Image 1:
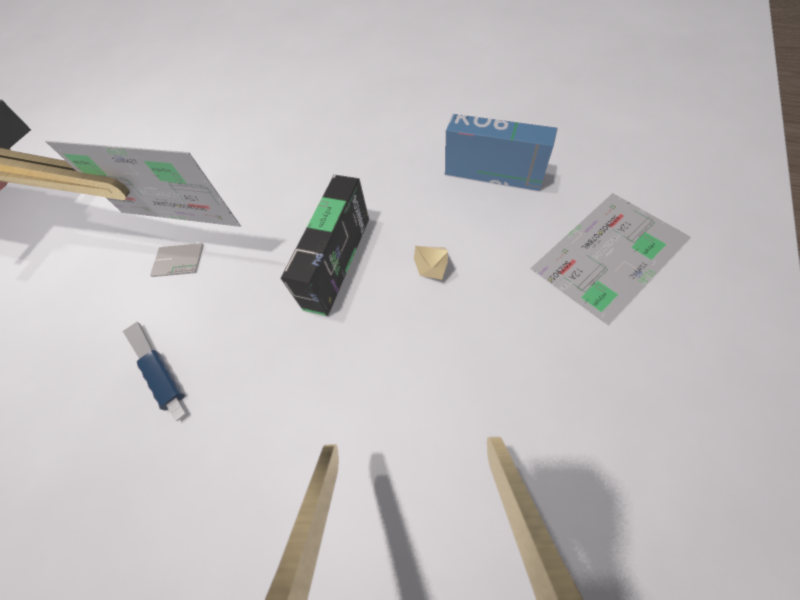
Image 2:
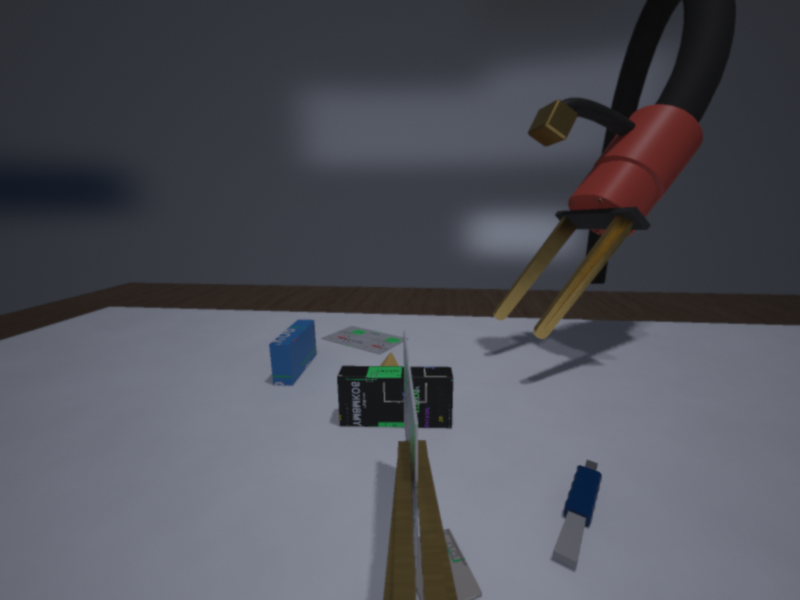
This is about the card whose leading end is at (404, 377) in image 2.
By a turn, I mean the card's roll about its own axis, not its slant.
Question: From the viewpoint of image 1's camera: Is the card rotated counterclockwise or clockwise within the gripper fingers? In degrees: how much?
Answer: counterclockwise, 3°

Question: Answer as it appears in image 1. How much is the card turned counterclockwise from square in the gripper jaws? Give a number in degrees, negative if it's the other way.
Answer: 3

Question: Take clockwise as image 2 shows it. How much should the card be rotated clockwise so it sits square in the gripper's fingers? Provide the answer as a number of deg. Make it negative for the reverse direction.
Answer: -3

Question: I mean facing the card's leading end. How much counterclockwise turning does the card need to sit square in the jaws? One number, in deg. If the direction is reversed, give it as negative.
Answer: -3

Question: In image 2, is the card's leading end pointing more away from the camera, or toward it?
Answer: away
